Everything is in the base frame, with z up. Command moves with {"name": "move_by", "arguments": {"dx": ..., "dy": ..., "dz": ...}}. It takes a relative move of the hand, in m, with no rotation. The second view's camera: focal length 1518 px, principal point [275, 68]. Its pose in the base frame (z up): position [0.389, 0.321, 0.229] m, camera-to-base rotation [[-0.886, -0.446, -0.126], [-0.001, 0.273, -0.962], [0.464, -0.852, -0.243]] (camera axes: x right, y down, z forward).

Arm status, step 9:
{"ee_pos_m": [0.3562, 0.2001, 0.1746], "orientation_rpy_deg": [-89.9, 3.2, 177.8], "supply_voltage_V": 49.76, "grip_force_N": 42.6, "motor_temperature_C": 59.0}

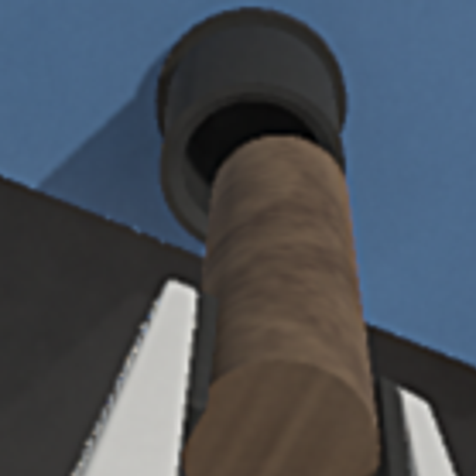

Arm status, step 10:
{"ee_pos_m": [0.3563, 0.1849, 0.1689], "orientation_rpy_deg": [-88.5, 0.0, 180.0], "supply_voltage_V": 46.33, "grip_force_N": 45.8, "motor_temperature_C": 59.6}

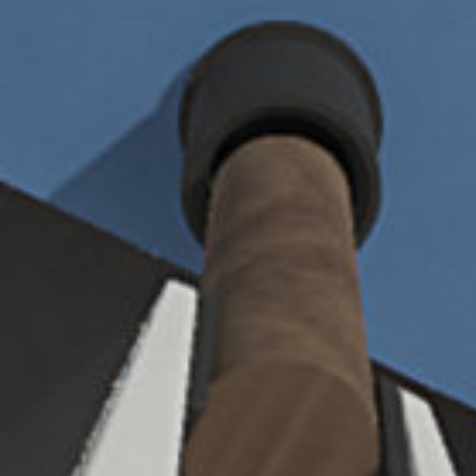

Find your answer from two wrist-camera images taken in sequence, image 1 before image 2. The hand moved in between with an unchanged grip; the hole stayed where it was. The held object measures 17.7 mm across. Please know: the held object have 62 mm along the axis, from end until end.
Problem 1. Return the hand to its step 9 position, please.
{"name": "move_by", "arguments": {"dx": -0.0001, "dy": 0.0152, "dz": 0.0057}}
